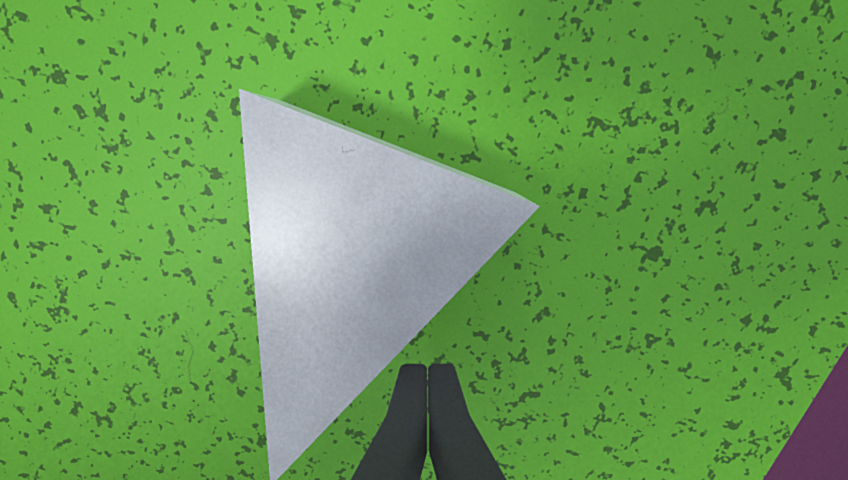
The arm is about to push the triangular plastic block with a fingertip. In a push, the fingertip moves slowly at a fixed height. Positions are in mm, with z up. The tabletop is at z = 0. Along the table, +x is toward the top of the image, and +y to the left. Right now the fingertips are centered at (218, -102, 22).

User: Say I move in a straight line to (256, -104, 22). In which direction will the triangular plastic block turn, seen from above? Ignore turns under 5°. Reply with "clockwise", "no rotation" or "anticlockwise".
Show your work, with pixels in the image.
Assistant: The push goes from (427, 384) to (434, 247).
In the image, it goes mostly up.
The center of mass is at (356, 259). Projected to the push's height, it's at (352, 266).
The push's line passes right of the center of mass.
Pushing up, right of the center of mass, turns it counterclockwise.
Answer: anticlockwise
